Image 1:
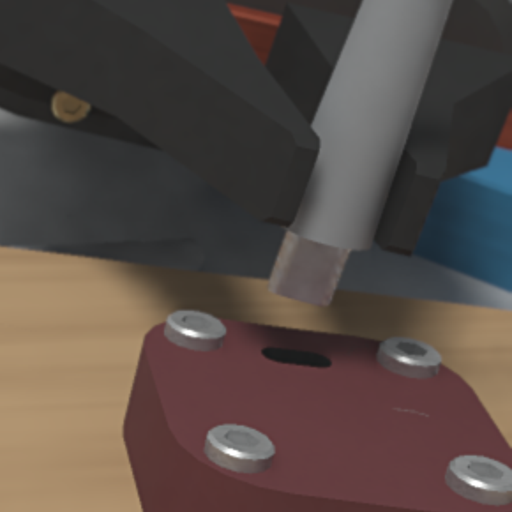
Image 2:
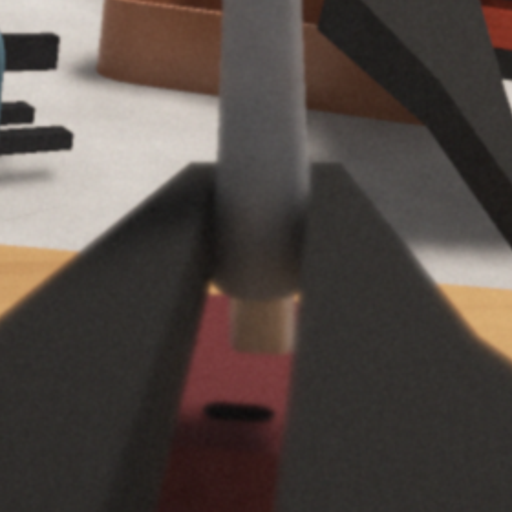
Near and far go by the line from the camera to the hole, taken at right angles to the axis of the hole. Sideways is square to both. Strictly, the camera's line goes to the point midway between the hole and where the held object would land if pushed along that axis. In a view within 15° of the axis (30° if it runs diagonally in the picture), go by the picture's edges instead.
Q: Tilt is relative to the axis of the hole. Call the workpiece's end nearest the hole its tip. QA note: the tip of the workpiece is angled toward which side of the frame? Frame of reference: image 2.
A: Right
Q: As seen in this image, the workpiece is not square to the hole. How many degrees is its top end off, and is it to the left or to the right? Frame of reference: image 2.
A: 6 degrees, to the left
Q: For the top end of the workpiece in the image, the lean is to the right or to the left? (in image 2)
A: left
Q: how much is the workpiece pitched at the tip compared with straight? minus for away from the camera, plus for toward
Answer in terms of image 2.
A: -5°
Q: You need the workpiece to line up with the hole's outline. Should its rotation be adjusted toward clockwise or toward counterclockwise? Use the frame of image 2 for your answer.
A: It should be adjusted toward counterclockwise.
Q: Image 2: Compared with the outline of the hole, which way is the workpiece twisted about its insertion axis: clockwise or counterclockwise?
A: It's twisted clockwise.
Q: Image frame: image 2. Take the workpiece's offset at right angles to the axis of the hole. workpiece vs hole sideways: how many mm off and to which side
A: 1.5 mm, right
